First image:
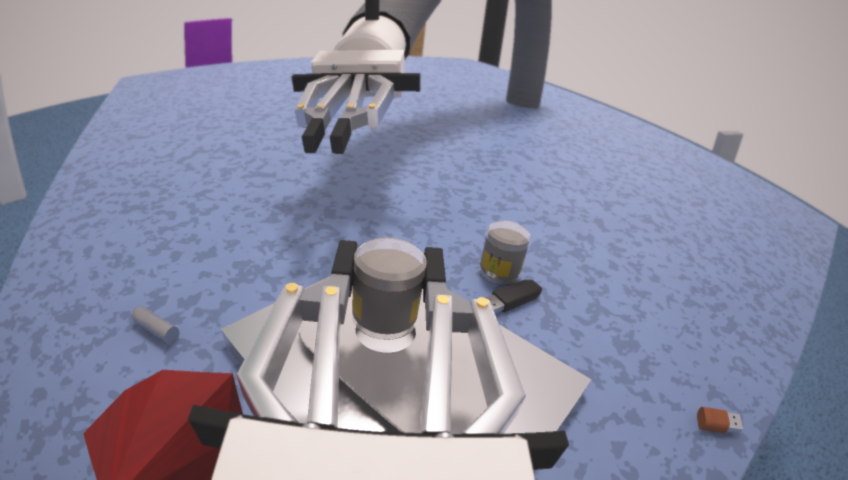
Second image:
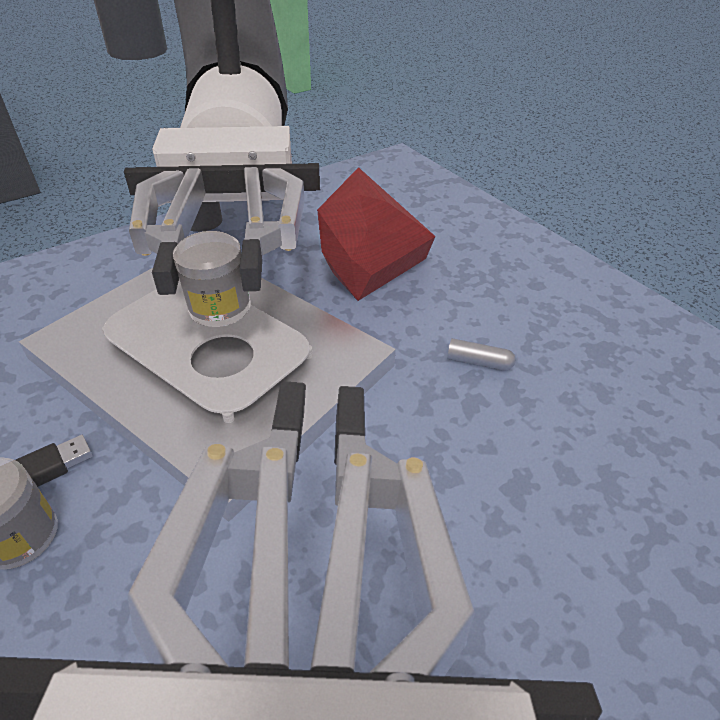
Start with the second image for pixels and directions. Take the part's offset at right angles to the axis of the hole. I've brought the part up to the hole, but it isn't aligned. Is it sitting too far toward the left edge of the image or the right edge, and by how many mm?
The right edge, 4 mm
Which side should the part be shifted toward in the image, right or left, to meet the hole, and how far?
Left, 4 mm
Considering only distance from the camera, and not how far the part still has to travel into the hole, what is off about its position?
It is too far from the camera
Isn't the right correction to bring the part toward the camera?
Yes
